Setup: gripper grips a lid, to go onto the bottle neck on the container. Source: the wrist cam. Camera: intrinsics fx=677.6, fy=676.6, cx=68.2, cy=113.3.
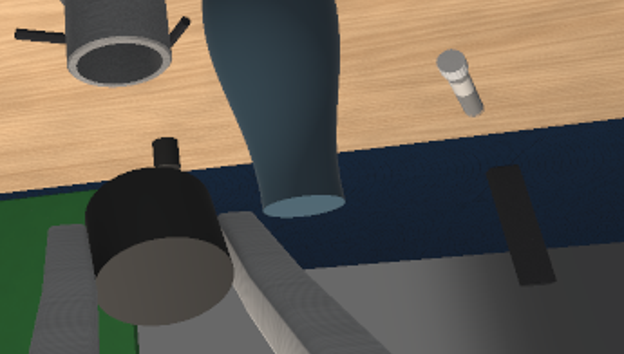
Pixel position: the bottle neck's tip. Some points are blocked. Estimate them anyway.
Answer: [119, 64]

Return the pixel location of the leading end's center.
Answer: [147, 212]

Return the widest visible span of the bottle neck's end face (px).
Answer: 101

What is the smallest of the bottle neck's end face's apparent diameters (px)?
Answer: 47

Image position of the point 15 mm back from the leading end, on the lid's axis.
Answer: [158, 260]

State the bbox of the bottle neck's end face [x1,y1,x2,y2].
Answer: [69, 39, 170, 87]

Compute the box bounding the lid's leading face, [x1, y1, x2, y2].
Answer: [84, 166, 211, 253]

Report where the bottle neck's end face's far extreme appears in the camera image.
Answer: [121, 86]

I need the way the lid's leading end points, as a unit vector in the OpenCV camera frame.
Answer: [-0.07, -0.62, 0.78]

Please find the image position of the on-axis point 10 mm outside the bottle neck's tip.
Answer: [122, 98]

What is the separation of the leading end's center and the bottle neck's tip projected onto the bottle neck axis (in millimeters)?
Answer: 40

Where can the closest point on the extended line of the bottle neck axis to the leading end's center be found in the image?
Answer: [130, 209]

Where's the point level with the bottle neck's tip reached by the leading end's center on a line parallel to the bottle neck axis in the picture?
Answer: [135, 70]

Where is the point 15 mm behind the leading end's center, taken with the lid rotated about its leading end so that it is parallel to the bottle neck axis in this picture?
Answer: [153, 273]

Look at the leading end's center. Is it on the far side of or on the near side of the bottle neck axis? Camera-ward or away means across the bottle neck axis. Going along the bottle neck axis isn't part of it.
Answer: far side

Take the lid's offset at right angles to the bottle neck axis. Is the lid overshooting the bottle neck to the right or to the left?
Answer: right

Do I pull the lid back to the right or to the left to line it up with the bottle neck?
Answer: left

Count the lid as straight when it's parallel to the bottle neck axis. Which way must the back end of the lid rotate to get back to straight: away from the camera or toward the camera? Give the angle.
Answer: Away from the camera, 27°

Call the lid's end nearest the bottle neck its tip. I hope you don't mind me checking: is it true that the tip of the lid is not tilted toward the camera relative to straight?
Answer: Yes

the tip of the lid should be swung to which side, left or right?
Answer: right

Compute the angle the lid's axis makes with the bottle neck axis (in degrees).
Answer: 27
